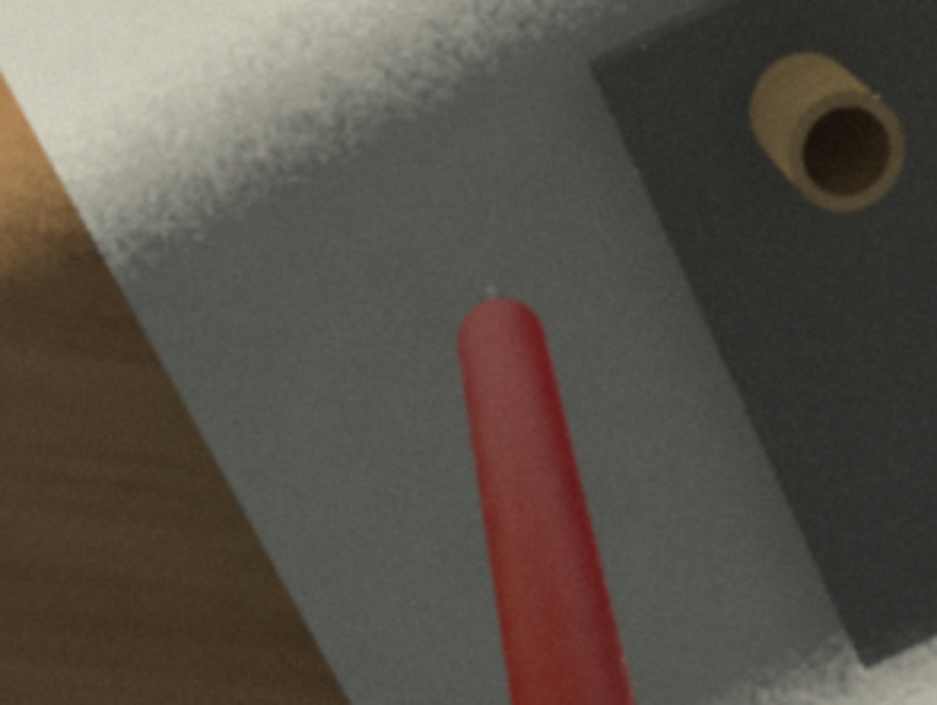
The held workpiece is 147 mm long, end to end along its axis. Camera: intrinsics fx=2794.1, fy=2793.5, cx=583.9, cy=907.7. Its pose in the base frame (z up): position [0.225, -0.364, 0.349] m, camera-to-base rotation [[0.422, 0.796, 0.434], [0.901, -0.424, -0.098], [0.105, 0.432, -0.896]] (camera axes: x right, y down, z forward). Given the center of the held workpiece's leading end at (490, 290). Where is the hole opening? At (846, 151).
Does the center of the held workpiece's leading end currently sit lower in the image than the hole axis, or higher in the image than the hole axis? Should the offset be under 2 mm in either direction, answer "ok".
lower
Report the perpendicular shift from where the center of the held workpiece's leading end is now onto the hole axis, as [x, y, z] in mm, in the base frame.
[9.9, 38.4, 0.0]
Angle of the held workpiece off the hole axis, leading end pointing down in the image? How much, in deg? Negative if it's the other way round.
-3
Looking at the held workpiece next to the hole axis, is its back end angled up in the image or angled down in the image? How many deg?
3 degrees down
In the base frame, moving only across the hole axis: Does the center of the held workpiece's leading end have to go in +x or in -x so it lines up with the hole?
+x
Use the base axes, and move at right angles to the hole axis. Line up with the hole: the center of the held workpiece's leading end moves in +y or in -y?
+y
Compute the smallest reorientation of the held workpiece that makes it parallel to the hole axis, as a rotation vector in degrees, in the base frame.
[-2, -2, 0]
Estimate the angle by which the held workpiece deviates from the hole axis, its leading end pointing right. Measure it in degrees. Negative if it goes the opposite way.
1
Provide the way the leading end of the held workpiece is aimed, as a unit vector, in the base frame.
[-0.03, 0.04, -1.00]
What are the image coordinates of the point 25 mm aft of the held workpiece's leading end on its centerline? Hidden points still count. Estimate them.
(507, 371)
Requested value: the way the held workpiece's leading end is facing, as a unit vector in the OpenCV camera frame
[-0.09, -0.48, 0.88]
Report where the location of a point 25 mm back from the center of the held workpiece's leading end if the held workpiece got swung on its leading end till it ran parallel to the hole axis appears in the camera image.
(512, 358)
